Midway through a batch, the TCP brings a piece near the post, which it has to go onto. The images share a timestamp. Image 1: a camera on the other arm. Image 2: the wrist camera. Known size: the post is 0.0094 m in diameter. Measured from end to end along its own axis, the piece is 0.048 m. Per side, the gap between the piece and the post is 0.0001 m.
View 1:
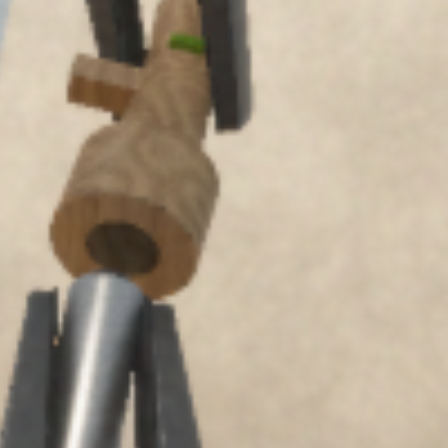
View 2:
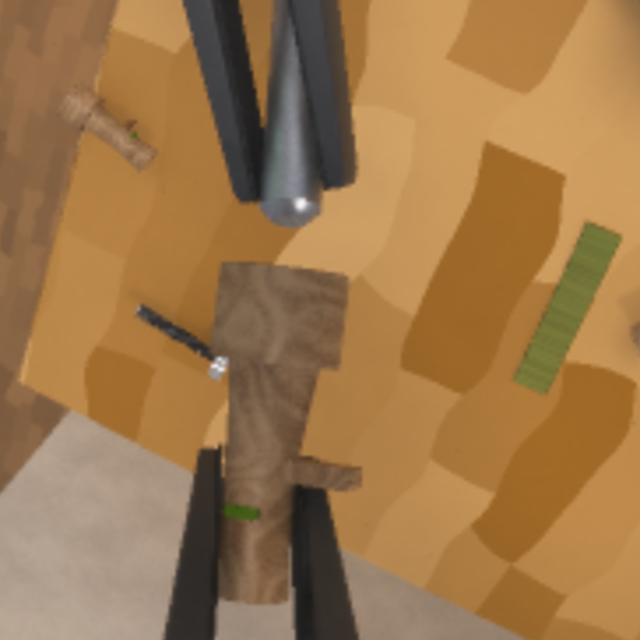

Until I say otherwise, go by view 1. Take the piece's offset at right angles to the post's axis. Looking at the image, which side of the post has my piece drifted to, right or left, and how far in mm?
Right, 1 mm

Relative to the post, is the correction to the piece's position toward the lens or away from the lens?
Toward the lens

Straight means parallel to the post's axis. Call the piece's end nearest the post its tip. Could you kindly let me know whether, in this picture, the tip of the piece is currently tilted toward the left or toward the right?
The tip is tilted toward the left.

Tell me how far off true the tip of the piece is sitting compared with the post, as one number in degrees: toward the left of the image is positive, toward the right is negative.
7°

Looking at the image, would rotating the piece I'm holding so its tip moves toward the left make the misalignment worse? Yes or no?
Yes

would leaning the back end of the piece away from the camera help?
no
